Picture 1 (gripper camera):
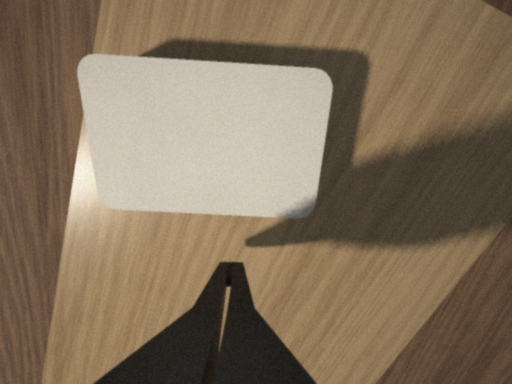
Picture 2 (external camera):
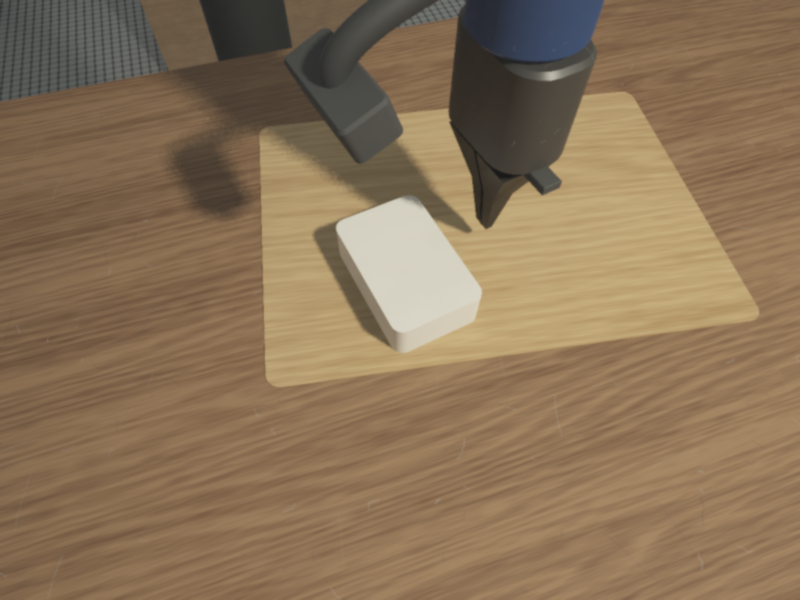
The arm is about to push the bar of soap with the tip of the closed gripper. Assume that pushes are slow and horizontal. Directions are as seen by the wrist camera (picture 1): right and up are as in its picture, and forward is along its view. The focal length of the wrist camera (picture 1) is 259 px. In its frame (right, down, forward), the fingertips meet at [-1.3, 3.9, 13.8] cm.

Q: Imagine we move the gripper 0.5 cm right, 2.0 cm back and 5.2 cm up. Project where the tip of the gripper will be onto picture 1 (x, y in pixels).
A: [238, 162]

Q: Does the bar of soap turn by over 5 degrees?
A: Yes.

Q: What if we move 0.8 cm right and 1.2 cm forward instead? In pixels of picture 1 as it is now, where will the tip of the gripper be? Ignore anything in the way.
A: [246, 259]

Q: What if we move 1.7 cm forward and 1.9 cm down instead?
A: [234, 288]
